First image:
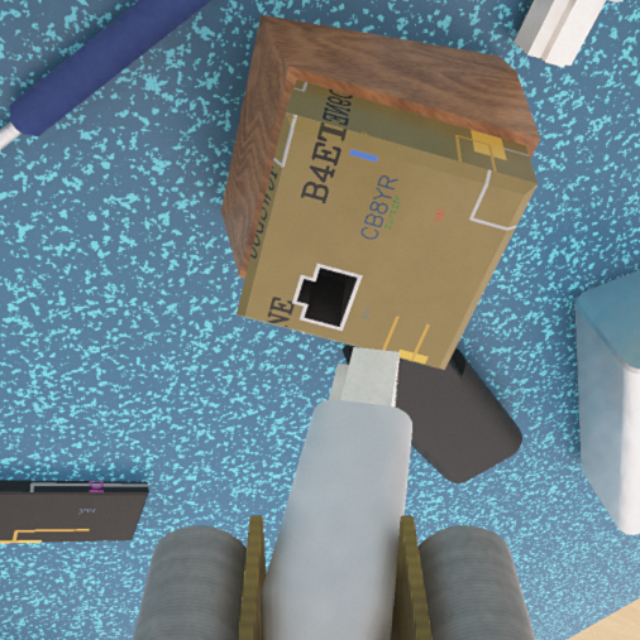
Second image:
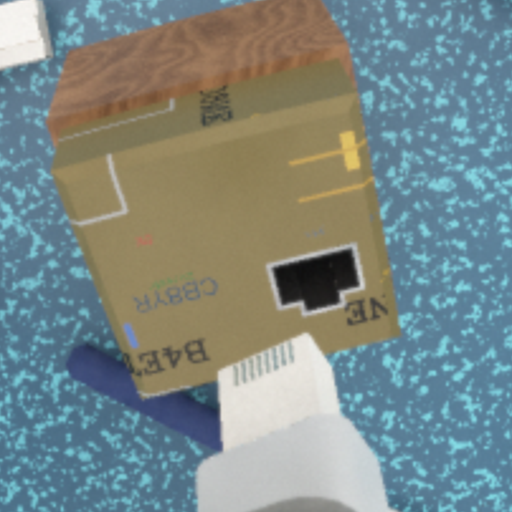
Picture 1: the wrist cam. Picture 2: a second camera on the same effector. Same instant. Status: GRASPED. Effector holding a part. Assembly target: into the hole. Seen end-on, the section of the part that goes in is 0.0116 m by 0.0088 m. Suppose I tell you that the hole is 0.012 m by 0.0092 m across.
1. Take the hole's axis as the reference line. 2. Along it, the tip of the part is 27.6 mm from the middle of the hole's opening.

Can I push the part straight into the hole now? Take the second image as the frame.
Not yet. Tilt the part's rear end 2° right and 6° to the near side, pivoting on its tip. Roll it 15° clockwise, as seen from its rear end. Shift the part 8 mm right and 7 mm to the far side. Then slide it straight in.
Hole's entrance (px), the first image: [330, 298]
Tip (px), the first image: [374, 380]
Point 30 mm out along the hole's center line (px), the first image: [313, 415]
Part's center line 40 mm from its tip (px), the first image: [328, 622]
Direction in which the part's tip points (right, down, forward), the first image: [0.19, -0.53, 0.83]
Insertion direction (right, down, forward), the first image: [0.10, -0.59, 0.80]
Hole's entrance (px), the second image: [316, 276]
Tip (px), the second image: [275, 368]
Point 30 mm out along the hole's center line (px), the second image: [353, 409]
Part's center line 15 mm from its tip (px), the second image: [287, 466]
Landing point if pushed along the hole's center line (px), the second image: [253, 248]
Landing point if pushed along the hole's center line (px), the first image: [380, 275]
